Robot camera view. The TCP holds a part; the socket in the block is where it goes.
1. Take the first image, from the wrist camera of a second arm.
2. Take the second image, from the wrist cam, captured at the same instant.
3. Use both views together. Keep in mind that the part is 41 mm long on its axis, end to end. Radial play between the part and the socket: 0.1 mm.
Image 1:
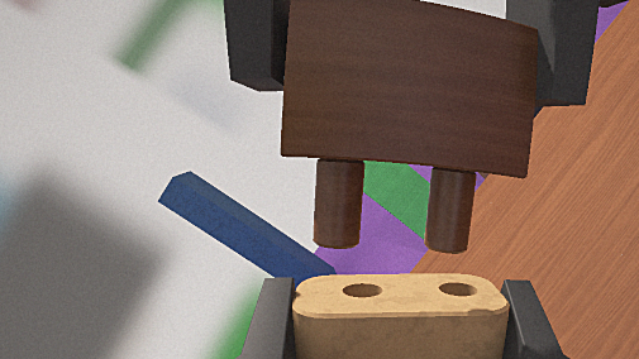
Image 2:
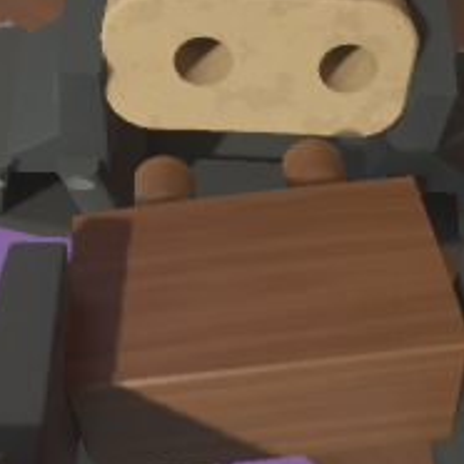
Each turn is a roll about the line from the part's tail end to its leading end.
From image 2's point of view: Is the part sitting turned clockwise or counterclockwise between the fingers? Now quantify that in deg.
7.7° counterclockwise

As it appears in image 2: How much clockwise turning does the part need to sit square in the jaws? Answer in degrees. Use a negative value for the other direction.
7.7

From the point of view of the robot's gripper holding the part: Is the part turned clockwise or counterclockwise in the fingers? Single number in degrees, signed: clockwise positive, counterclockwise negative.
-7.7

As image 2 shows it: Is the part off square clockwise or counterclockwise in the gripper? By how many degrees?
7.7° counterclockwise
